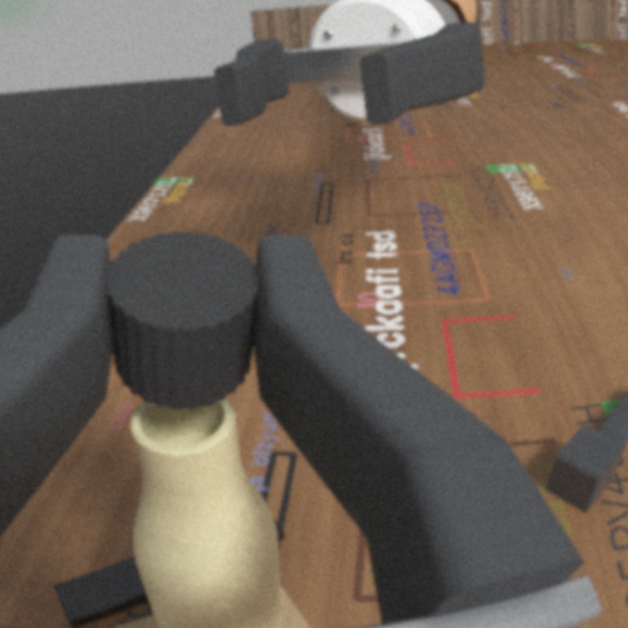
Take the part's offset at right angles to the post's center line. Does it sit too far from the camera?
Yes.
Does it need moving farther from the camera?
No.
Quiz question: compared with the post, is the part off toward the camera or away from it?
Away from it
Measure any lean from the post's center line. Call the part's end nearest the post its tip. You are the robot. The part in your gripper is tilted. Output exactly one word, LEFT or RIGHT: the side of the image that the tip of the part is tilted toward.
LEFT
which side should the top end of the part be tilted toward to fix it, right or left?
left
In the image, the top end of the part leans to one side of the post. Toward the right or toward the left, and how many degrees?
Toward the right, 6°
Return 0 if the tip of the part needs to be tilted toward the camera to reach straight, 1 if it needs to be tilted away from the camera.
0
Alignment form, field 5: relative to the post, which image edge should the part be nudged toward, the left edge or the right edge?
Left edge
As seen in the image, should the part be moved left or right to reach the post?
Left
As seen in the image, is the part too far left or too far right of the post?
Too far right
